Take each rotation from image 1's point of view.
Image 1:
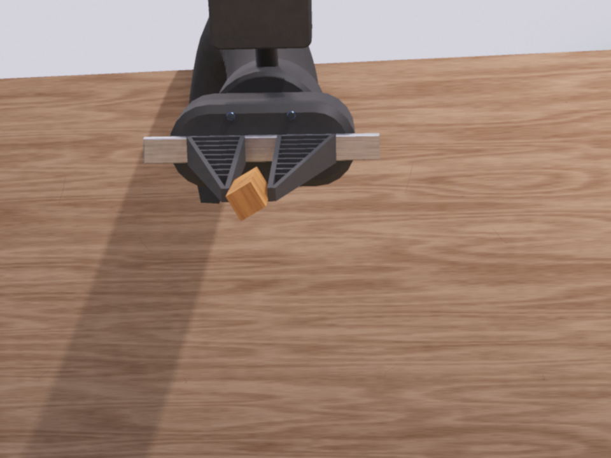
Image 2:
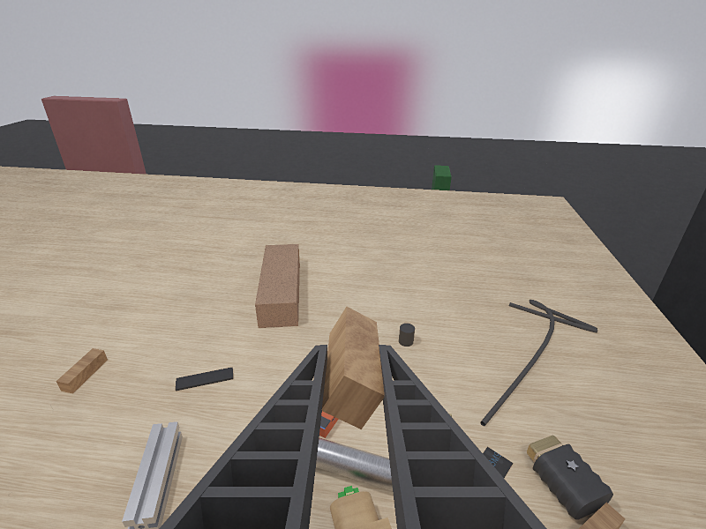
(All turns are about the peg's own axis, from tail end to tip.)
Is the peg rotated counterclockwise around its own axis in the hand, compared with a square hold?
yes

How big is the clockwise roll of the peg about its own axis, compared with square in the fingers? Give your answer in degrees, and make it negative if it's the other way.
-30
